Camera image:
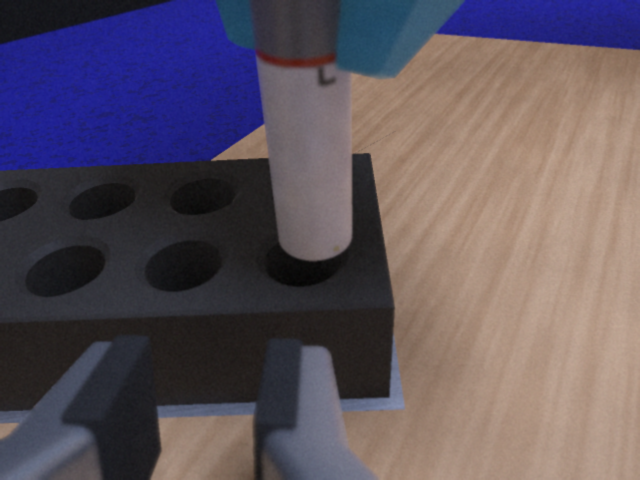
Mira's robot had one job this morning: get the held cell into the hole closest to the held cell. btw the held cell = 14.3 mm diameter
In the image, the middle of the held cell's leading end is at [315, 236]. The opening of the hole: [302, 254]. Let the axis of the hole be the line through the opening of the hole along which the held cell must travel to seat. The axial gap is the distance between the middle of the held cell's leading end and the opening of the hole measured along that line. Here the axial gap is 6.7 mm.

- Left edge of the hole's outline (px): [263, 257]
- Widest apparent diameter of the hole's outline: 78 px
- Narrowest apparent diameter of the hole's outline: 51 px
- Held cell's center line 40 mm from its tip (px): [302, 32]
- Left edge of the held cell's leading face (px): [279, 239]
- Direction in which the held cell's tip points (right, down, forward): [0.04, 0.74, 0.67]
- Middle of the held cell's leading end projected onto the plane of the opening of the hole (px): [317, 261]

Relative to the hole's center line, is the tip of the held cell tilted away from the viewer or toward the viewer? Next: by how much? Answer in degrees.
Away, 3°

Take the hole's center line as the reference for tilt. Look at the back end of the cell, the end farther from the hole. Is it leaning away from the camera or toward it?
Toward it

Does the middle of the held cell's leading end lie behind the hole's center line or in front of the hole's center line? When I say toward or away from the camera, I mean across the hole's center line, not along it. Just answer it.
In front

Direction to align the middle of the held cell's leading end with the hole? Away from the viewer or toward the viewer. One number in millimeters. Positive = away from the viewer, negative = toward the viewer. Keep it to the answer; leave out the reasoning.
3

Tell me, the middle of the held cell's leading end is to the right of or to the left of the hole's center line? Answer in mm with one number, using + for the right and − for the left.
3

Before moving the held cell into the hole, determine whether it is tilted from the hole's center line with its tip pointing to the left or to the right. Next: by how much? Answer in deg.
0°
